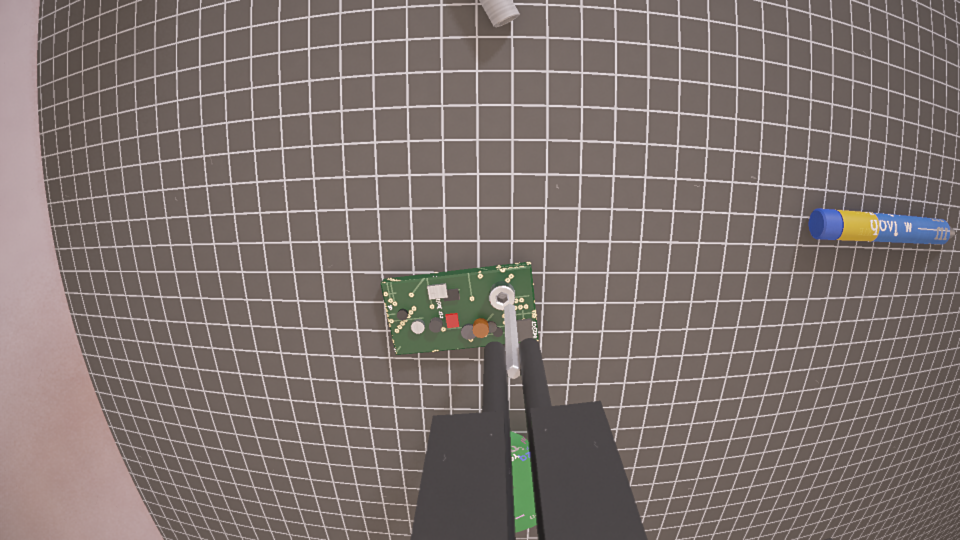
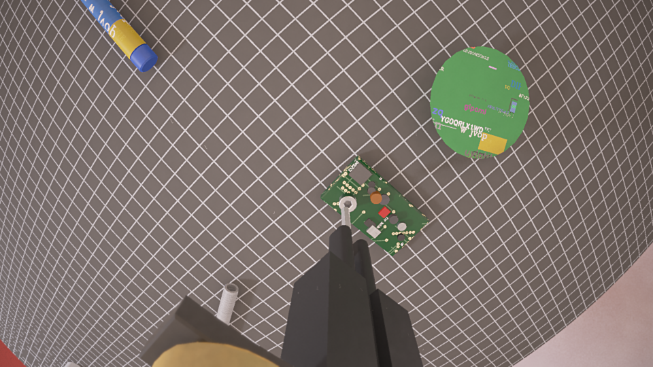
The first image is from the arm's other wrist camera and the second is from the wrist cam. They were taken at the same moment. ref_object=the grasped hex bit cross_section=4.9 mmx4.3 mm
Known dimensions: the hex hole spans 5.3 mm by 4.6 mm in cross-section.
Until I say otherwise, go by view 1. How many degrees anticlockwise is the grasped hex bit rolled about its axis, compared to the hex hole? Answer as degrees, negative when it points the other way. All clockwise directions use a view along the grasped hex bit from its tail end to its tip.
-1
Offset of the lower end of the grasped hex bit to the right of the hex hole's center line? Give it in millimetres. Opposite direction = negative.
2.8
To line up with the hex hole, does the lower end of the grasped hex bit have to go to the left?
yes
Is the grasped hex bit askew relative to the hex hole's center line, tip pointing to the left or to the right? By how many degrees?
0 degrees
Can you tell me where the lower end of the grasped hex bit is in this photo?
(509, 308)
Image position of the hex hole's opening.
(502, 298)
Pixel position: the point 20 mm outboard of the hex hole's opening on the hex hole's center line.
(503, 317)
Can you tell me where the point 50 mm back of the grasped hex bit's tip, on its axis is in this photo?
(513, 370)
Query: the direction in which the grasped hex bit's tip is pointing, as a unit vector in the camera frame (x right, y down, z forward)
[0.03, -0.30, 0.95]
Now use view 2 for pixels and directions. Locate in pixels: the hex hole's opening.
(347, 204)
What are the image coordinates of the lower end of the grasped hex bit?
(345, 210)
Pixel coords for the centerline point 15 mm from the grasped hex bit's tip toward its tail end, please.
(346, 221)
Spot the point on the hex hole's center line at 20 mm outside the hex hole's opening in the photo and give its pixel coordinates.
(349, 218)
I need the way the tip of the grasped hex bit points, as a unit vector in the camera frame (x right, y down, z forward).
[0.02, -0.33, 0.94]
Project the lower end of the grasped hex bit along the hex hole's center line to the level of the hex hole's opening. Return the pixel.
(344, 202)
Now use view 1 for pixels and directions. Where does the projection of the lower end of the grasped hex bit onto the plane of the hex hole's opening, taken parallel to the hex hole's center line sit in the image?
(508, 297)
